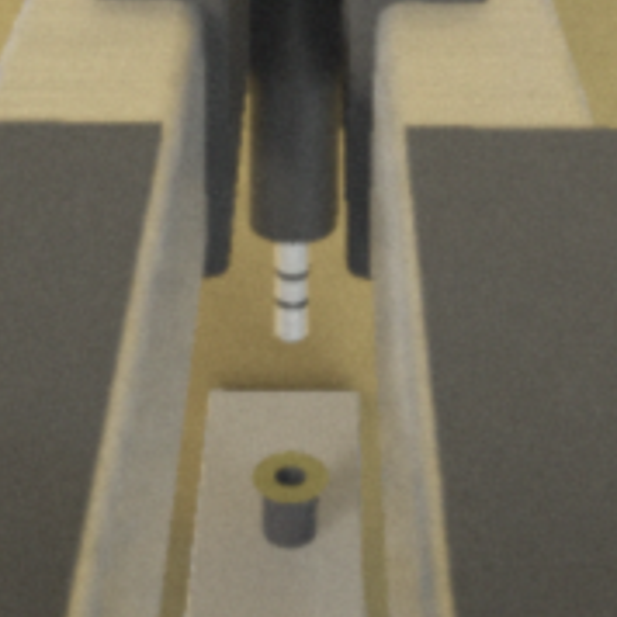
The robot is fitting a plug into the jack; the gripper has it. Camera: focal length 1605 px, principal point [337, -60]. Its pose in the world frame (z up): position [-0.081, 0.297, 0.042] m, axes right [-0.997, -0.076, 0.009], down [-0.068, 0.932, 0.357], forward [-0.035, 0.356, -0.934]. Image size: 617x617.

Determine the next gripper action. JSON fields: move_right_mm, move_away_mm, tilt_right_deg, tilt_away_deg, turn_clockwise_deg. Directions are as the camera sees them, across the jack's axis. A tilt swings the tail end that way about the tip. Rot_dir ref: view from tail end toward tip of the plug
{"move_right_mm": 0.0, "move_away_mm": 0.0, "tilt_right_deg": 0, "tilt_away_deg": 0, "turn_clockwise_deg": 0}
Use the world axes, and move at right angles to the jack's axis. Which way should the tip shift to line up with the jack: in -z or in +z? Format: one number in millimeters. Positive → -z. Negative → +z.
0.0
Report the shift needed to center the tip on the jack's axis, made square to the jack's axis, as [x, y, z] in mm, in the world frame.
[0.0, 0.0, 0.0]
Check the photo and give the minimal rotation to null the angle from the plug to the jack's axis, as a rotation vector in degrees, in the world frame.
[0, 0, 0]
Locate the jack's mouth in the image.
[290, 476]
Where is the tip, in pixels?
[291, 334]
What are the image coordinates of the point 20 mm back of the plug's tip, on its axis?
[293, 170]
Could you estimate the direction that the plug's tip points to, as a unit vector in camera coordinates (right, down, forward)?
[-0.02, 0.93, 0.36]
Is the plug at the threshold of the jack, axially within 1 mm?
No
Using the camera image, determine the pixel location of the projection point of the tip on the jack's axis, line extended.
[291, 334]
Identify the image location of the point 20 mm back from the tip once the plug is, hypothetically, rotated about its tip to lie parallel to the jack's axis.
[293, 170]
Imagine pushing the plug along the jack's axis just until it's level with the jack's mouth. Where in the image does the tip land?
[290, 476]
